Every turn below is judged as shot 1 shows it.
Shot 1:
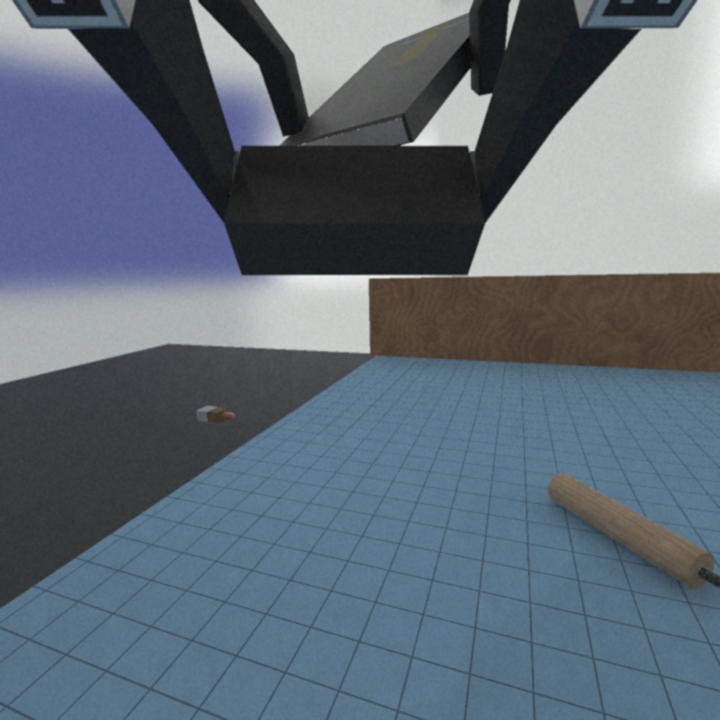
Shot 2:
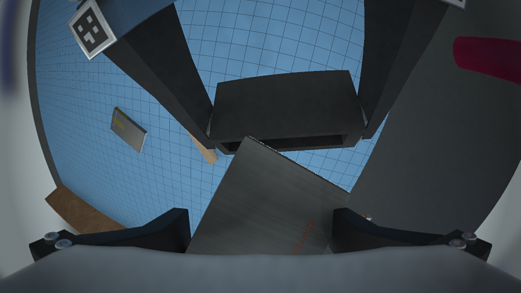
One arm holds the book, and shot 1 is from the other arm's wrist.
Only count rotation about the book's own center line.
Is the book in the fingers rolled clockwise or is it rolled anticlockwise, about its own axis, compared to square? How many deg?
Anticlockwise, 13.6 deg
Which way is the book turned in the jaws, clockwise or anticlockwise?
Anticlockwise
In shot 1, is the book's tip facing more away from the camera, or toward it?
Toward
